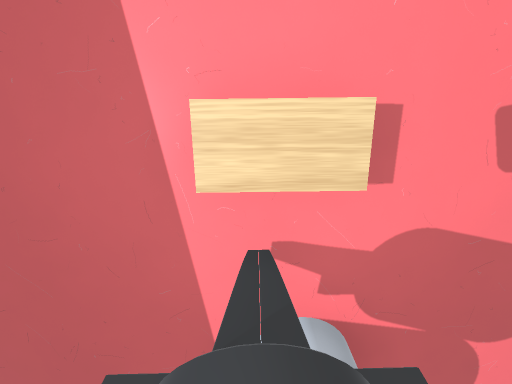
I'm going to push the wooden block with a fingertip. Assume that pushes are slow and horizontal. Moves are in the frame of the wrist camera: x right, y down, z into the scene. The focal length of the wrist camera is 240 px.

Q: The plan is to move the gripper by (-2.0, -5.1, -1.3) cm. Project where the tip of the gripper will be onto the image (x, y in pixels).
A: (220, 167)

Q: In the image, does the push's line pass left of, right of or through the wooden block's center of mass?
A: Left of it

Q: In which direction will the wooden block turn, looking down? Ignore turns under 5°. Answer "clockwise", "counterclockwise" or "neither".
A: clockwise
